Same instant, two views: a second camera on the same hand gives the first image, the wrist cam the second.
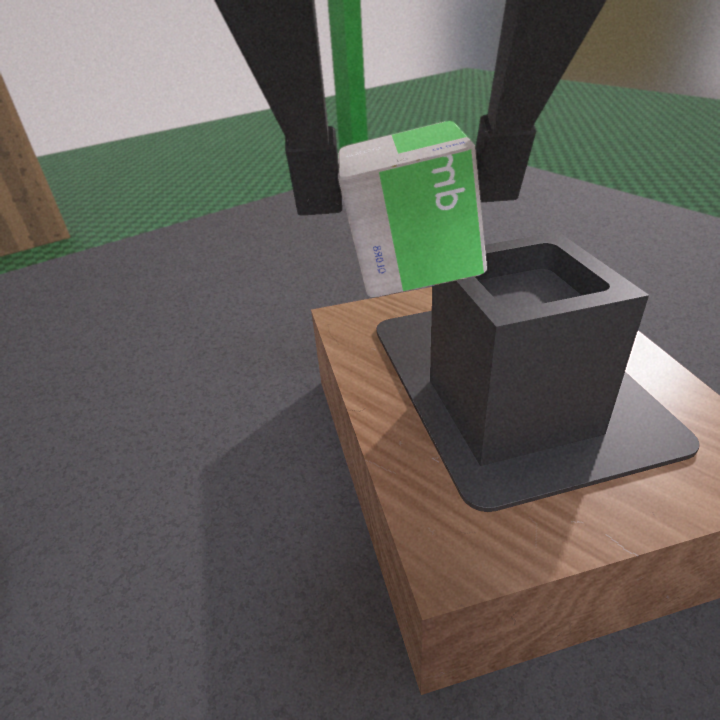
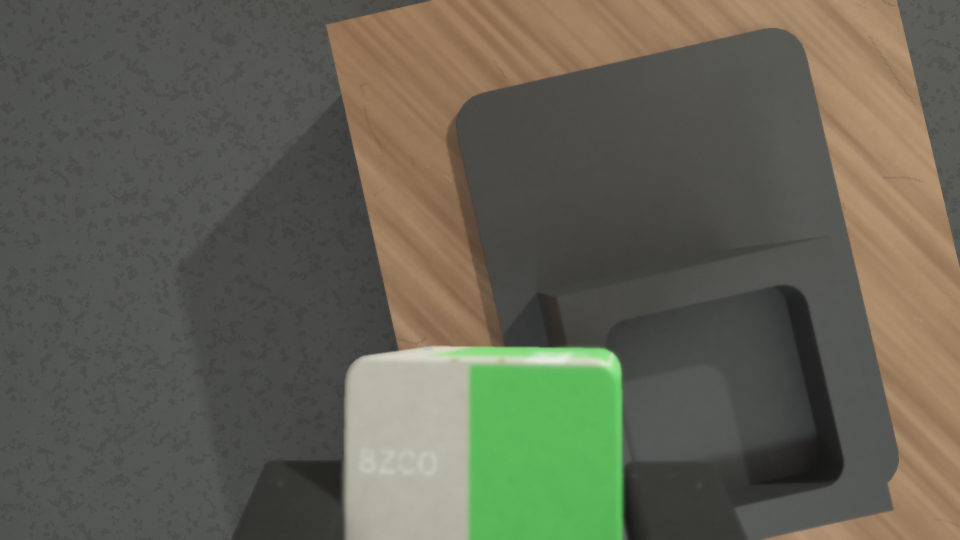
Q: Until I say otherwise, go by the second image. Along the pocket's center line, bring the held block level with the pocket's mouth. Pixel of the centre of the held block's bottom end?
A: (512, 440)

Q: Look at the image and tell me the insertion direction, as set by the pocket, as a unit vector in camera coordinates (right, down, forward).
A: [0.01, 0.01, 1.00]

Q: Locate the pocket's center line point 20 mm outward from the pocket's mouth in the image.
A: (774, 429)

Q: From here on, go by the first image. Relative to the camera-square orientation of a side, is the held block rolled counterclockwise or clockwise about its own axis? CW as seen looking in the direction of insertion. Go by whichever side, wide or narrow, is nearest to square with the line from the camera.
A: Counterclockwise

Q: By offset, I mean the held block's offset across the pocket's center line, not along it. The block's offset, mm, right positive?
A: -28.2 mm

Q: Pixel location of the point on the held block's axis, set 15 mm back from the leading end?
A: (410, 204)

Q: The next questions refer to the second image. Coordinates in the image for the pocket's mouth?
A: (724, 403)

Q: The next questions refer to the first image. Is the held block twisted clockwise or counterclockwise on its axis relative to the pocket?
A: Clockwise

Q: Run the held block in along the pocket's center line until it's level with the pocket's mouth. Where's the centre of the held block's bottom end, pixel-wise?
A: (420, 290)

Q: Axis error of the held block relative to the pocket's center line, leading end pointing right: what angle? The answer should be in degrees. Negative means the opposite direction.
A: 10

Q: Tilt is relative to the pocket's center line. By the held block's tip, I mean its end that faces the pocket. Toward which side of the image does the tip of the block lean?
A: Right

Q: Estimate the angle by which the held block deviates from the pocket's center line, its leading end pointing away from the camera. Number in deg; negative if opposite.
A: 0

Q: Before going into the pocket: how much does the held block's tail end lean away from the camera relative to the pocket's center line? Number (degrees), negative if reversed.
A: 0

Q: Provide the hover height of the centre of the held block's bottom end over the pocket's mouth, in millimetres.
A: 8.2 mm

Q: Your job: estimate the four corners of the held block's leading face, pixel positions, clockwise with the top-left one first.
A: (365, 252), (464, 230), (487, 273), (369, 299)

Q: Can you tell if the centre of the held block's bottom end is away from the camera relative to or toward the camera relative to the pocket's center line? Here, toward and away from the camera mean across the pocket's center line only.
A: Toward

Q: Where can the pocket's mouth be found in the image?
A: (531, 272)

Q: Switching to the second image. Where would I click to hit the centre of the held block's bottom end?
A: (514, 452)

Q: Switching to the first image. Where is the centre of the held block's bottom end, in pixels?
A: (420, 262)

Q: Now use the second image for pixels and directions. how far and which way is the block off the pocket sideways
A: 30.5 mm left

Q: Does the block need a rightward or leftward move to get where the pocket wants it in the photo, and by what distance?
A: Rightward, 30.5 mm
